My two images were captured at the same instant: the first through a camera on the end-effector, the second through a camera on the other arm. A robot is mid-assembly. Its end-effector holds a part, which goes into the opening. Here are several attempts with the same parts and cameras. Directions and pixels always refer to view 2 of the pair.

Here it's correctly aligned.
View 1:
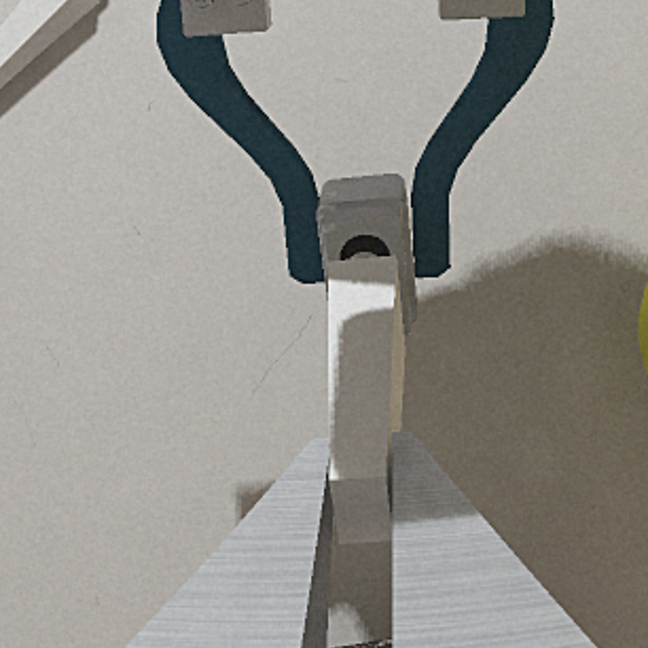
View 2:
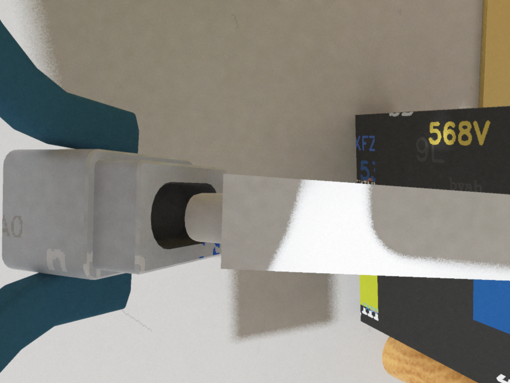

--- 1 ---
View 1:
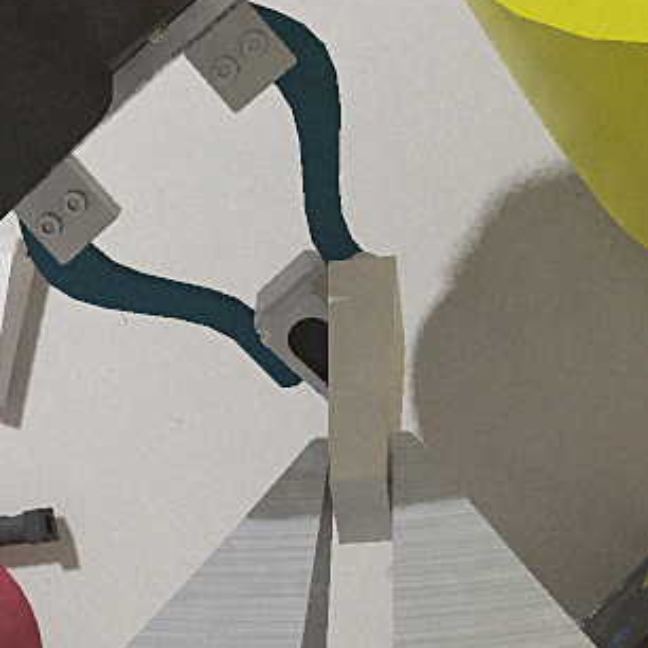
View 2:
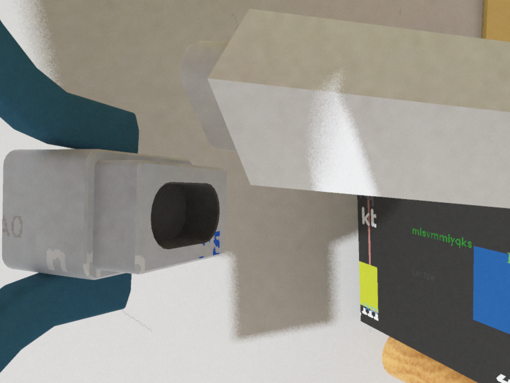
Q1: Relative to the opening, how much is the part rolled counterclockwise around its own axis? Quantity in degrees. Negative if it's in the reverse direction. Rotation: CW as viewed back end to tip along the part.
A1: -36.5

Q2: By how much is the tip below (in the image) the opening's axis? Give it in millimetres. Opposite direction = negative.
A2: -16.7

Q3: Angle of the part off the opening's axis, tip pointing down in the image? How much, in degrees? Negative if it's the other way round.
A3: -8.0
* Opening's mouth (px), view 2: (189, 214)
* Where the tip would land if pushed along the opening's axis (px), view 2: (165, 100)
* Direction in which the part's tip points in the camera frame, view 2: [-0.89, -0.18, 0.42]
